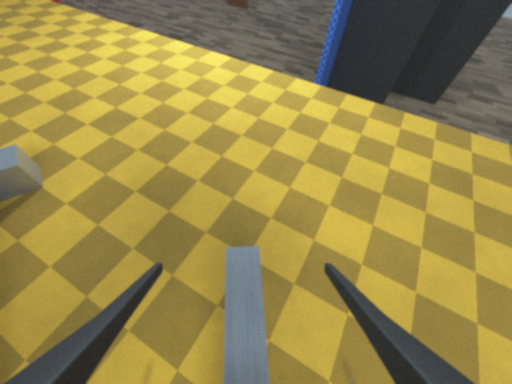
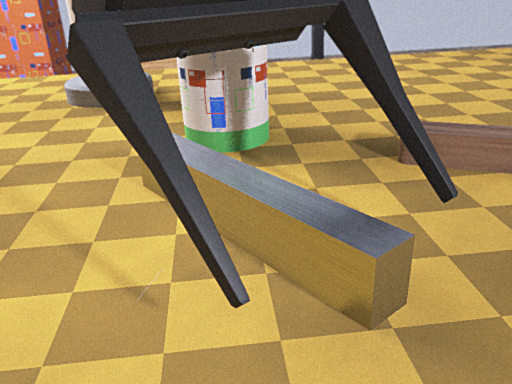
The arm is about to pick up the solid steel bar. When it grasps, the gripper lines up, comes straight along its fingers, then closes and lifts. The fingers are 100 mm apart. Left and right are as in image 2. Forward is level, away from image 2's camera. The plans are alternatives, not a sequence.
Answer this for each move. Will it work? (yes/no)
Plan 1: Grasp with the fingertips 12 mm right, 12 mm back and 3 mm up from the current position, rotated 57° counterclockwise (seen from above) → no
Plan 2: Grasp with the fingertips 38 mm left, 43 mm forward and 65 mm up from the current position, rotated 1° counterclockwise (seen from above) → no
